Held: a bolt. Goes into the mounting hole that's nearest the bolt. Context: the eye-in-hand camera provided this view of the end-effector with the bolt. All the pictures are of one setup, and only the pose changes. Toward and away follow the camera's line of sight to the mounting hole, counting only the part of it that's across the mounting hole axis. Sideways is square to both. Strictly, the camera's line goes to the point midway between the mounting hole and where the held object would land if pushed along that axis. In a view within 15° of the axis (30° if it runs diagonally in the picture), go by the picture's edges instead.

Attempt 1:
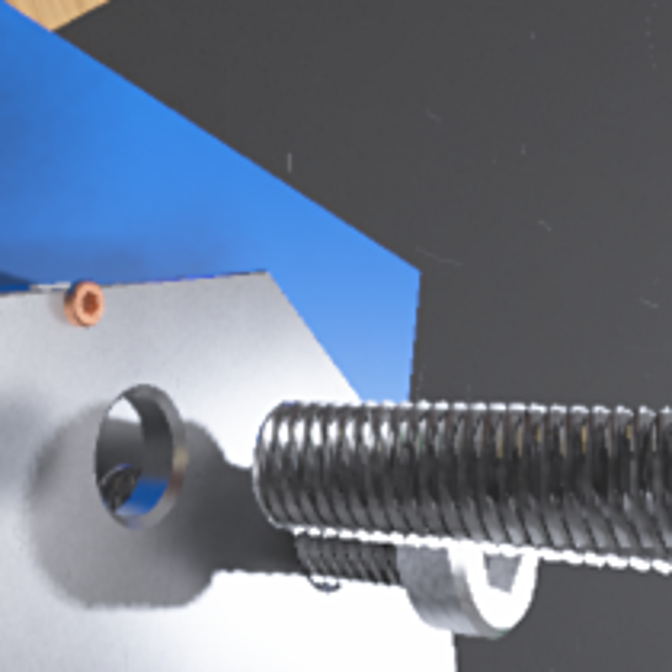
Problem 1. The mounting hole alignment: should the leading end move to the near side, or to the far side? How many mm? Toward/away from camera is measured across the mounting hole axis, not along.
0.0 mm
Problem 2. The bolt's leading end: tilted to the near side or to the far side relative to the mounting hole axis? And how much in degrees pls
0°
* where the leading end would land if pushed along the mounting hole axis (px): [142, 455]
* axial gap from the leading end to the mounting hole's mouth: 26.2 mm

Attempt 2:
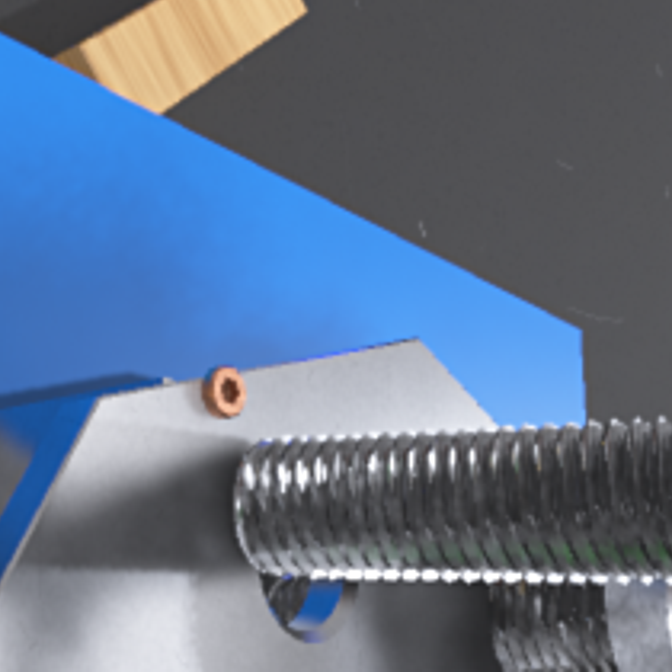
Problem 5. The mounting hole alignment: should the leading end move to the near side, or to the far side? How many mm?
far side, 8.6 mm
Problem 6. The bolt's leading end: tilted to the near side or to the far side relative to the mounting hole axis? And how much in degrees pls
near side, 11°
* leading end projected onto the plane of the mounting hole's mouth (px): [258, 506]
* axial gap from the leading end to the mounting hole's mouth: 1.5 mm

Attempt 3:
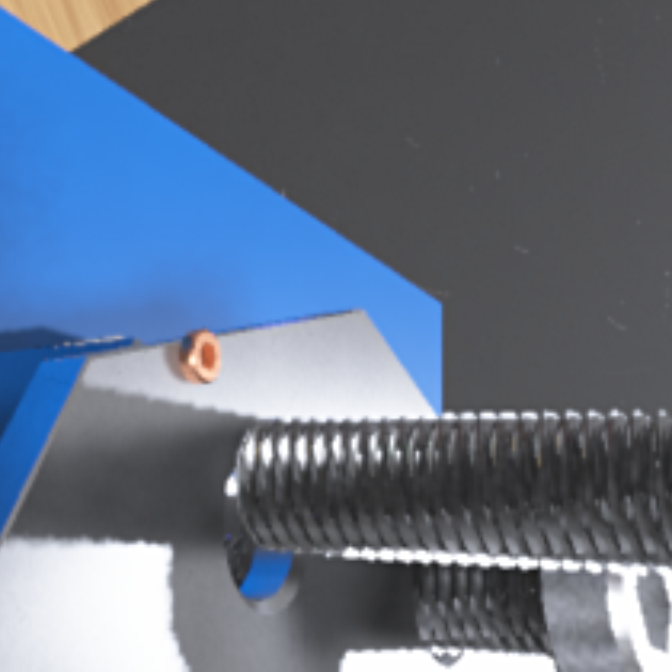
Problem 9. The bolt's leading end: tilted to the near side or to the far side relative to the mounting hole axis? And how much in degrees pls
0°
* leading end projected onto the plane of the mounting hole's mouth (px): [264, 482]
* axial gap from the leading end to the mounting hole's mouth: 0.4 mm

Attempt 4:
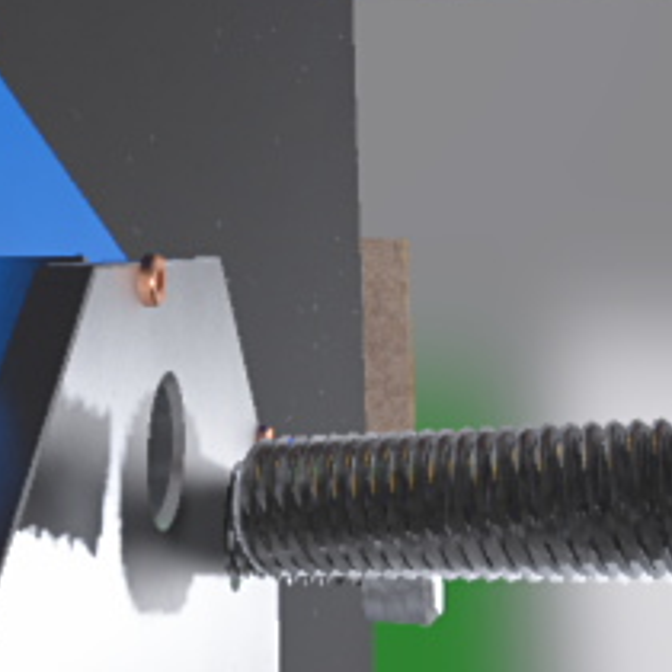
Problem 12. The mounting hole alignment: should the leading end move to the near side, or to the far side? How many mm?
far side, 1.3 mm
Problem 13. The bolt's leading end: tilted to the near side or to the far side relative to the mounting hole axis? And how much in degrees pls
far side, 24°
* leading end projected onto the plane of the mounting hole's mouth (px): [162, 501]
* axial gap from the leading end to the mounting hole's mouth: 13.9 mm

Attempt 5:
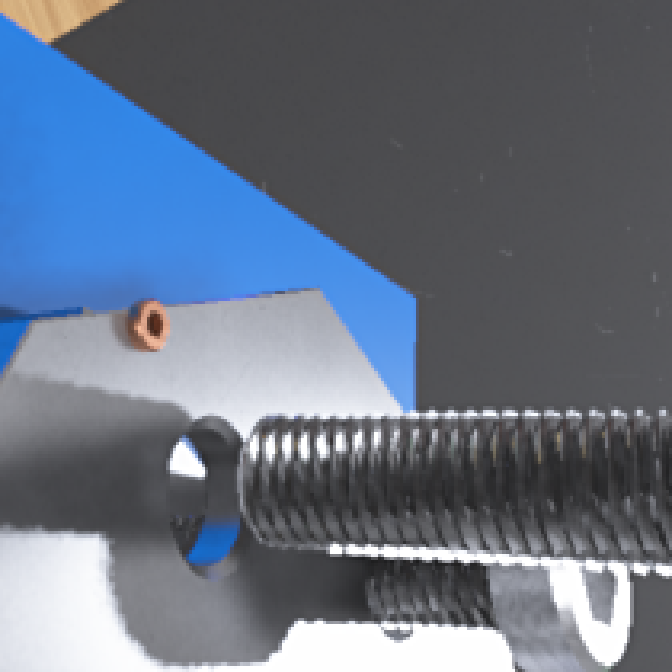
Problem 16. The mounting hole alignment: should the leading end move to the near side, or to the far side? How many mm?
near side, 3.8 mm
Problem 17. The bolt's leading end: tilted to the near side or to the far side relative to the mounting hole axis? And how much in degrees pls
far side, 1°
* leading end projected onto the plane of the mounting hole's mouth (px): [231, 480]
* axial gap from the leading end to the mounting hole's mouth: 6.4 mm

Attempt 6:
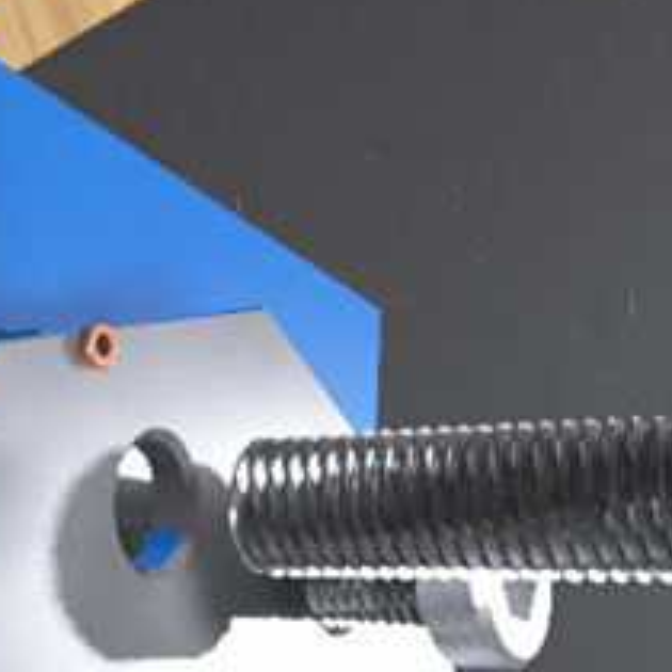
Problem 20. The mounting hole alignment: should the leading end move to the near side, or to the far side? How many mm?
far side, 6.9 mm
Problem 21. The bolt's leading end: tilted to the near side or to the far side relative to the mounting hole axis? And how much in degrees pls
near side, 1°
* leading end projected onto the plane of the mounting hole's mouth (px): [126, 506]
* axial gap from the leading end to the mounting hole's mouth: 22.2 mm

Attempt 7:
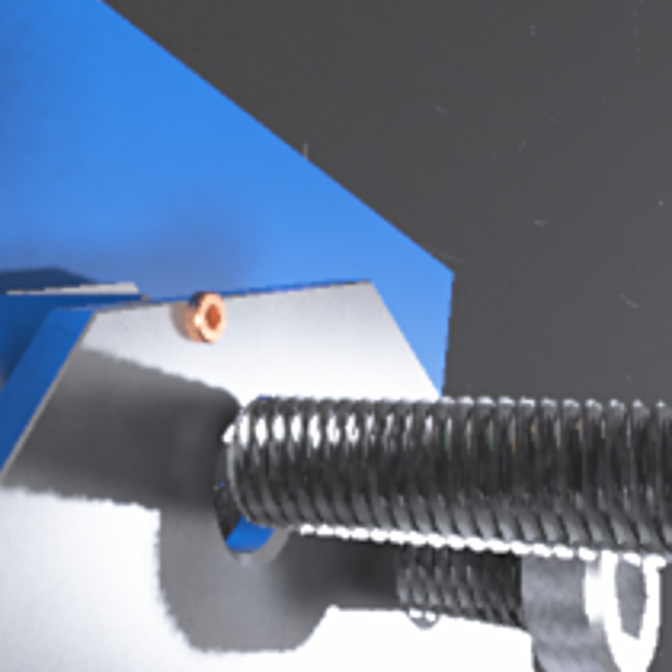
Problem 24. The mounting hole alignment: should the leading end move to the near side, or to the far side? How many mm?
far side, 4.0 mm
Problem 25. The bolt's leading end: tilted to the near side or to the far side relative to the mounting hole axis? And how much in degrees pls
near side, 1°
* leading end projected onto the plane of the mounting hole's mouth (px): [242, 457]
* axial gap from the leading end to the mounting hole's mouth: 2.8 mm

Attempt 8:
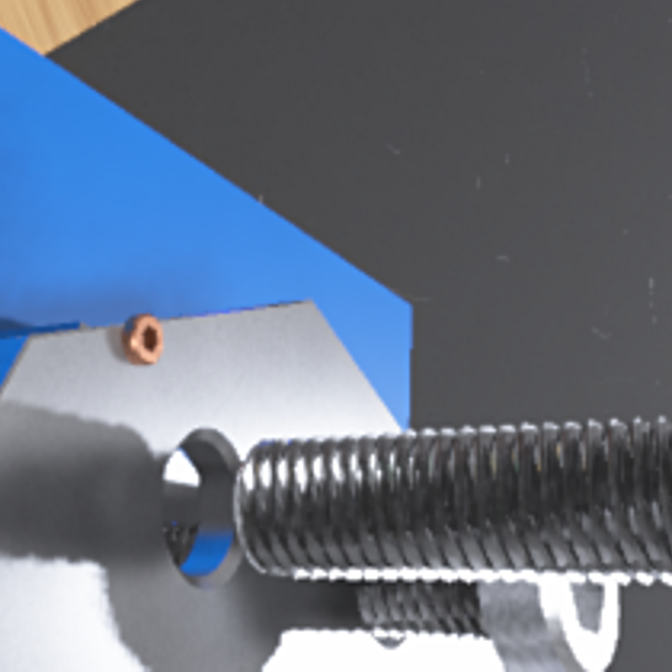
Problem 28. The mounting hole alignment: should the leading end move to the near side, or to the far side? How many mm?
0.0 mm
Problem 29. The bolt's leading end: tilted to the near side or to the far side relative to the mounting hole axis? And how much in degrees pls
0°
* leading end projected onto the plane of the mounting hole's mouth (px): [208, 506]
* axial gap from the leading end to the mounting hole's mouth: 9.4 mm
